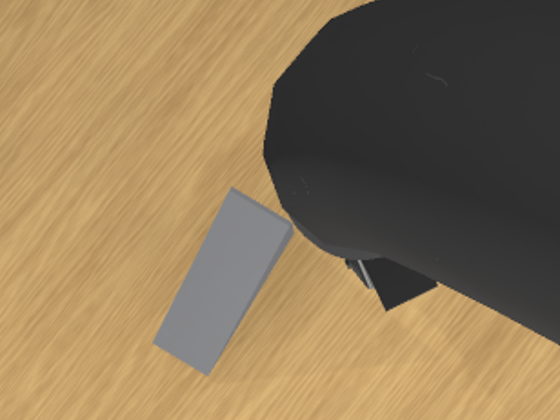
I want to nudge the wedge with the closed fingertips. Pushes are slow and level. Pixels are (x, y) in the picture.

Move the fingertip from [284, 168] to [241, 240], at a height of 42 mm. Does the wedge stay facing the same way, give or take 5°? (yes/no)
yes
